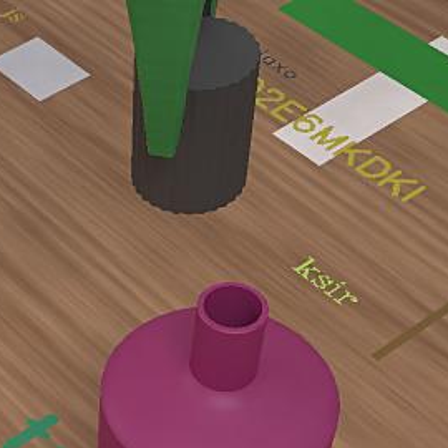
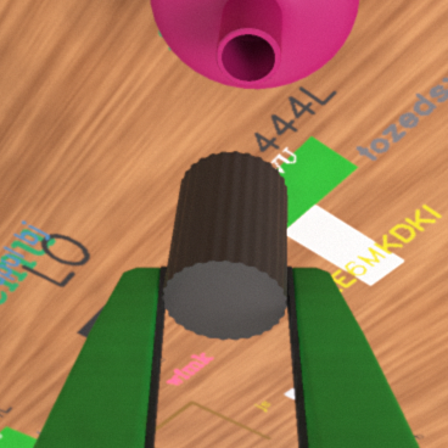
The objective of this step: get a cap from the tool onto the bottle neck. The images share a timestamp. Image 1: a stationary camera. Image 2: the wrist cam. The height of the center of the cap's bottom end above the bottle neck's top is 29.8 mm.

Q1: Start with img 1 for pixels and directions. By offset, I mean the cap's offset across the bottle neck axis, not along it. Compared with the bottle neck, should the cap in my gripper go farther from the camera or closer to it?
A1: It should go closer to the camera.
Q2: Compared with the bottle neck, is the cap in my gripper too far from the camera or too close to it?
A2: It's too far from the camera.
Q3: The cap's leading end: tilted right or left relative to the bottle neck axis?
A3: Right
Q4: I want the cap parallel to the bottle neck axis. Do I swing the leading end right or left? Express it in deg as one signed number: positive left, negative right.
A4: 2
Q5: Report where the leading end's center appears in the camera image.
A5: (188, 176)
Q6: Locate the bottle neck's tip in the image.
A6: (232, 306)
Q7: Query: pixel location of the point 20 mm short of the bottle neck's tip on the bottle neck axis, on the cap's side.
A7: (245, 231)
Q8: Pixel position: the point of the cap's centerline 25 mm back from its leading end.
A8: (196, 58)
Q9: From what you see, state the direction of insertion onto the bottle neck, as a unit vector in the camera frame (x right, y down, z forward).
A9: [0.06, 0.63, 0.77]
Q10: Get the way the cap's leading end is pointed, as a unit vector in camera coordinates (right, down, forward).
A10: [0.09, 0.63, 0.77]
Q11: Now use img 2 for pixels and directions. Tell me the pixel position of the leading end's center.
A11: (233, 192)
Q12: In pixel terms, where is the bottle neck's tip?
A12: (248, 58)
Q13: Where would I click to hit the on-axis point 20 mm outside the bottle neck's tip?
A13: (243, 113)
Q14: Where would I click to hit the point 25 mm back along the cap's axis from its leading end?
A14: (224, 296)
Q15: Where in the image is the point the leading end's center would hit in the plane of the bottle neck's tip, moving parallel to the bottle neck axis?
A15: (242, 103)
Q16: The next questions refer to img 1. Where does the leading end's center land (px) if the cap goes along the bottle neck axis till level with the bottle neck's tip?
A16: (175, 291)
